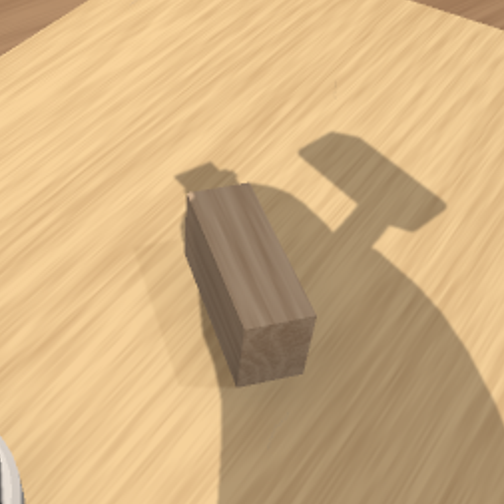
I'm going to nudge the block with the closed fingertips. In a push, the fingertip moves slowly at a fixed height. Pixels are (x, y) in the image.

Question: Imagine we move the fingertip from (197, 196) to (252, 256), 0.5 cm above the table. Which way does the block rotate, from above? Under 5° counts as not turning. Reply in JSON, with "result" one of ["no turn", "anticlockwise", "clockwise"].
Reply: {"result": "clockwise"}
